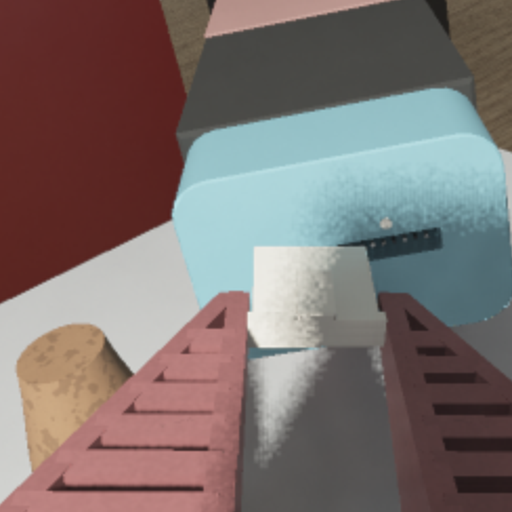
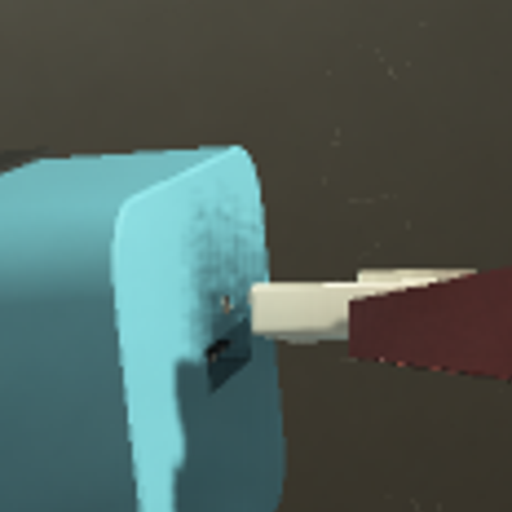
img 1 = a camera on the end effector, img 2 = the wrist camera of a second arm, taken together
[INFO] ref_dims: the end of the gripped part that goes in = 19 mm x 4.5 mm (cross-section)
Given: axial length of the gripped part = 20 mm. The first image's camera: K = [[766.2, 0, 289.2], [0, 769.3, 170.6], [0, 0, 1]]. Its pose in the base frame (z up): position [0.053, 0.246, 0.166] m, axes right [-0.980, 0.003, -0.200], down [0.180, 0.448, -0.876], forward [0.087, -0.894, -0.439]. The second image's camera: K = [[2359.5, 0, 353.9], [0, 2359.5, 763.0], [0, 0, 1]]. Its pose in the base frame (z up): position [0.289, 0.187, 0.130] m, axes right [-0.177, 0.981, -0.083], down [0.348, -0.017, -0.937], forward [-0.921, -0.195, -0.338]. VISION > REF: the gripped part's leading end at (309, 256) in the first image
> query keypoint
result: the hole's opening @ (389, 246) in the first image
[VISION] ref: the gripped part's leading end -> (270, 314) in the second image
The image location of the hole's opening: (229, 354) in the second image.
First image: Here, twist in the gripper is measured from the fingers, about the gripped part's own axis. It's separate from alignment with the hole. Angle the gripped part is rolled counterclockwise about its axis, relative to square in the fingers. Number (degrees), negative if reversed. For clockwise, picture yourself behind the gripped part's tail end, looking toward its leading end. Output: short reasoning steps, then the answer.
Across its leading end, its midline runs from (254, 256) to (365, 256)
Square in the fingers, that would run from (254, 256) to (365, 256)
So it's rolled about 0°
Answer: 0
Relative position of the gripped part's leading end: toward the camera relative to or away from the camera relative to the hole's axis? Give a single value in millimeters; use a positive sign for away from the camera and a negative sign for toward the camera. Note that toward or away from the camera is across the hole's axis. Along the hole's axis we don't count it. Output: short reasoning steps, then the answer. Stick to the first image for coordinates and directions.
The first image: leading end at (309, 256), hole at (389, 246)
The second image: leading end at (270, 314), hole at (229, 354)
Let g be the gap along the axis, d the offset away from the first image's camera, and s the offset to the right in the first image
s ≈ -14.2 mm
In the first image it looks -1.3 mm out along the axis: 0.55 g + 0.83 d + 0.08 s = -1.3
In the second image it looks 4.2 mm out along the axis: 0.97 g + 0.03 d + 0.24 s = 4.2
Solving: g = 8.0 mm, d = -5.5 mm
Answer: -5.5
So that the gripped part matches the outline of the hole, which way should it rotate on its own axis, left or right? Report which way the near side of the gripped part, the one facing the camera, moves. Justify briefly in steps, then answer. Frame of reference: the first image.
Across its leading end, its midline runs from (254, 256) to (365, 256)
Matched to the hole, that would run from (255, 266) to (364, 246)
So it's rolled about 12° right
Answer: Left
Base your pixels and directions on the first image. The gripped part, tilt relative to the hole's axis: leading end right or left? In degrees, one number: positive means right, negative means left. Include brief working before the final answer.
Leading end at (309, 256)
20 mm back along its center line: (316, 333)
If it were straight, that would be at (313, 330)
The difference has a component of 2.6 px right
At about 6.73 px/mm, that's 2.6 / 6.73 = 0.4 mm
Its tail end leans asin(0.4 / 20) = 1° that way, so its leading end points left
Answer: -1
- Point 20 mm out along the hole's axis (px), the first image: (404, 314)
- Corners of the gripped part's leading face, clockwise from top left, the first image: (254, 245), (365, 245), (364, 266), (254, 267)
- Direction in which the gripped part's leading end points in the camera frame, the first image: [-0.03, -0.47, 0.88]
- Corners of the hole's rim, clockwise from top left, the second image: (205, 349), (247, 315), (251, 359), (210, 395)
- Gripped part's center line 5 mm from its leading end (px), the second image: (320, 313)
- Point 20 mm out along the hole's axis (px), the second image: (418, 344)
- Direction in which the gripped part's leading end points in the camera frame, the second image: [-0.99, -0.01, 0.17]
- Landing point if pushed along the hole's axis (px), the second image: (191, 319)
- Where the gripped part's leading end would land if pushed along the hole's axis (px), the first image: (308, 231)
